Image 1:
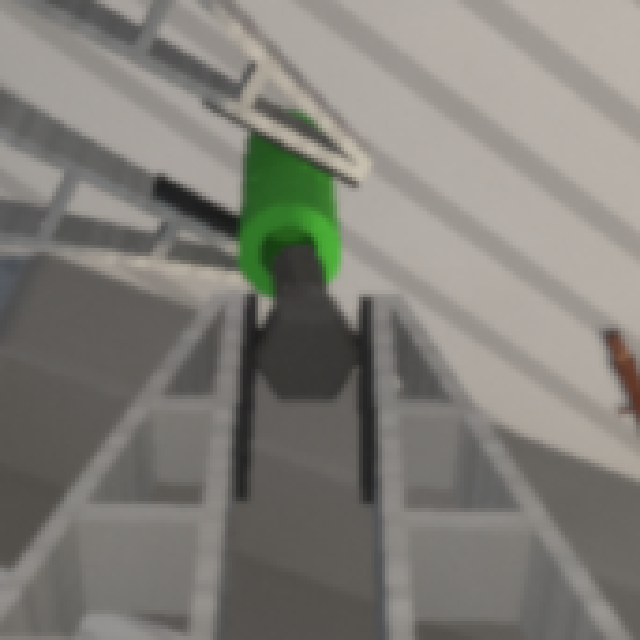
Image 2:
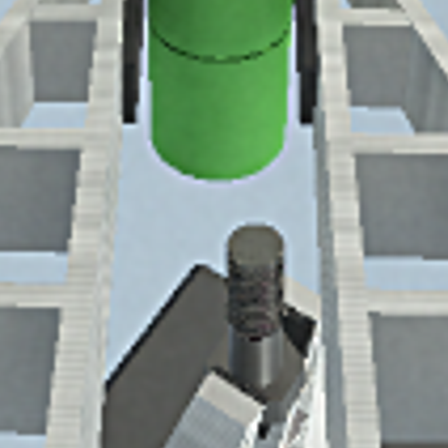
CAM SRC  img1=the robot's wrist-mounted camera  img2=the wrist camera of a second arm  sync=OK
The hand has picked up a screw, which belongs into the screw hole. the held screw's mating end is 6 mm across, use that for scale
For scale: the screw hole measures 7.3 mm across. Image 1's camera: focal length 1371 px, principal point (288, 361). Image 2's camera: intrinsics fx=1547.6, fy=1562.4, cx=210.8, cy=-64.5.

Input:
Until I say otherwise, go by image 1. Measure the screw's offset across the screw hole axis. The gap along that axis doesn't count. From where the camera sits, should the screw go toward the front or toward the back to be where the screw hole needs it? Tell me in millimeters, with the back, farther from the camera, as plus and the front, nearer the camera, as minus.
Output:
+4 mm
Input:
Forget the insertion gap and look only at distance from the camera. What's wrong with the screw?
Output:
Too close to the camera.
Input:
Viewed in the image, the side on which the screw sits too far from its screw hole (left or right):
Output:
Right
